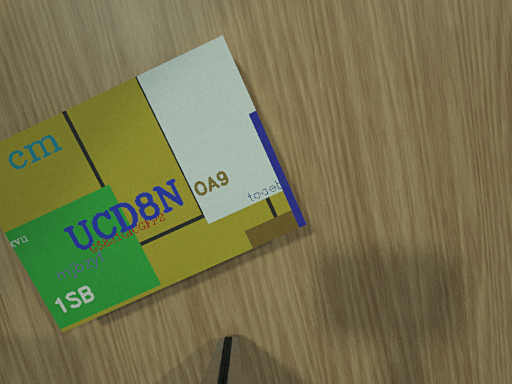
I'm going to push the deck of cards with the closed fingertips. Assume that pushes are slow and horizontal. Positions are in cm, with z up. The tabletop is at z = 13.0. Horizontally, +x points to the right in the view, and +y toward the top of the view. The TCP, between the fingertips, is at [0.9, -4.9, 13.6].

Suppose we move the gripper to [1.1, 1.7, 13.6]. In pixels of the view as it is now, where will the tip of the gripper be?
[231, 183]

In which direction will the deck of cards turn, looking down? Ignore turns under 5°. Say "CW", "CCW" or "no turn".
CCW

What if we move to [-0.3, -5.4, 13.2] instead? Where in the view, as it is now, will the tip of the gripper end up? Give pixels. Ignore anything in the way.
[200, 348]

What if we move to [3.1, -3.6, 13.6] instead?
[282, 313]

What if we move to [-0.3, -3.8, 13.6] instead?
[198, 319]
